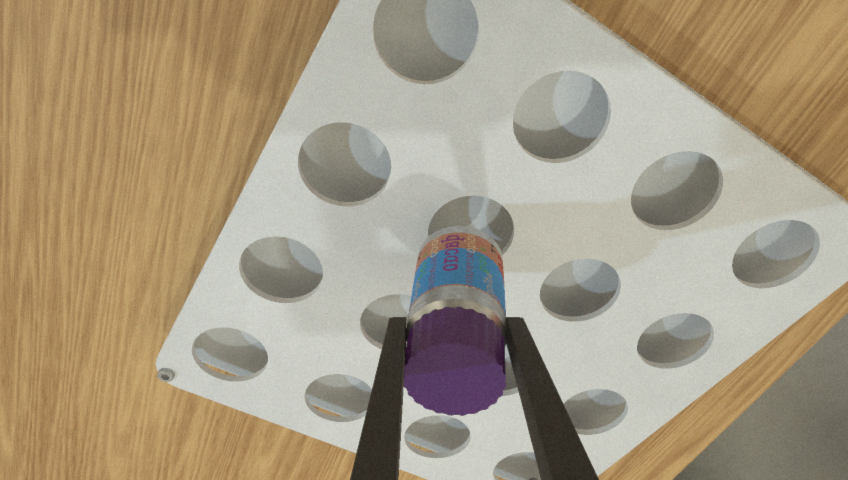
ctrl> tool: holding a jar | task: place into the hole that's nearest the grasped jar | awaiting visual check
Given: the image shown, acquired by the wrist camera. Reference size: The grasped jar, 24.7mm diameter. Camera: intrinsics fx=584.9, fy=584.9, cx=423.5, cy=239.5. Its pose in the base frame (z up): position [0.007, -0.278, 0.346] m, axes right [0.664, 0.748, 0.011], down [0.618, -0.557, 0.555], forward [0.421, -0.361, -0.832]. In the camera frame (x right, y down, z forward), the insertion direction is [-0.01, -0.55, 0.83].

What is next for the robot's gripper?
Tilt the jar's back end 5° right, pivoting on its leading end. Move the jar 4 mm right and 2 mm towards the camera. Then slide it straight in.
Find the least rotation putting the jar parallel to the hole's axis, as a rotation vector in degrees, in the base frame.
[-4, 3, 0]
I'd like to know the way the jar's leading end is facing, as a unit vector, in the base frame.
[0.06, 0.07, -1.00]
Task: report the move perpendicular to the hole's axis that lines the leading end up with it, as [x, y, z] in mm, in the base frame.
[0.5, 4.5, 0.0]
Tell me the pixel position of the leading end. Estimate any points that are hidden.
[460, 257]
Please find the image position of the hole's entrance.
[471, 233]
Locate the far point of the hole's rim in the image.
[475, 267]
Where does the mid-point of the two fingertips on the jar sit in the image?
[455, 326]
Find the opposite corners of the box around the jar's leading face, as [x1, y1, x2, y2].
[425, 228, 495, 285]
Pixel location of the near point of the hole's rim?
[466, 196]
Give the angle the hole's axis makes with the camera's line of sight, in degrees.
33
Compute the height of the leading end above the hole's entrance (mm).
9
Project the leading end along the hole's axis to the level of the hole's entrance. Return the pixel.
[458, 240]
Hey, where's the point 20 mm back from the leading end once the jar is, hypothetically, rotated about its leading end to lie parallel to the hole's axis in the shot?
[464, 301]
